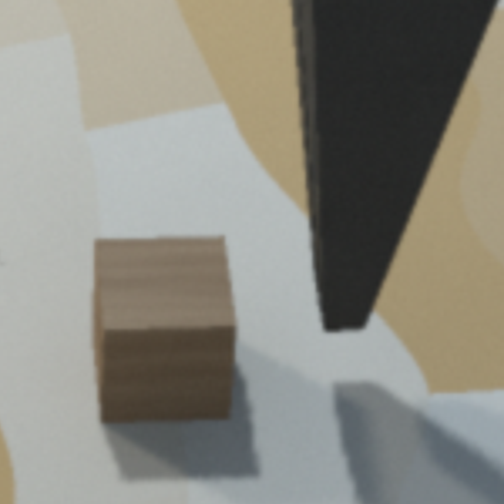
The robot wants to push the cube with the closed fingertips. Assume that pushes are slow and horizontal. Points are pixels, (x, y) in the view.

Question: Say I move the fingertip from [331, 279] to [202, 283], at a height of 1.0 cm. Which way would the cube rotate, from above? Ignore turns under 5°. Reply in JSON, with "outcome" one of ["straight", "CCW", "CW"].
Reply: {"outcome": "CCW"}
